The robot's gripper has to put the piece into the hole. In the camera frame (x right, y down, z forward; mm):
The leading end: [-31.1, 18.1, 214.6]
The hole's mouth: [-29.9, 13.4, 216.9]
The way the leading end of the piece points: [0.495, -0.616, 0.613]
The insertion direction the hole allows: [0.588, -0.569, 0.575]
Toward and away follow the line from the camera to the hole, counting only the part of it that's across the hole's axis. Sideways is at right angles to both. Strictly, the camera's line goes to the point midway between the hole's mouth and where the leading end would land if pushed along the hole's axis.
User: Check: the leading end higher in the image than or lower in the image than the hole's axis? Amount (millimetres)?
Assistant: lower, 3 mm
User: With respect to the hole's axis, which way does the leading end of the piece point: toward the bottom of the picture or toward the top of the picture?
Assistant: up
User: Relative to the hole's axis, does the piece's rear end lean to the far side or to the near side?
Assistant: near side
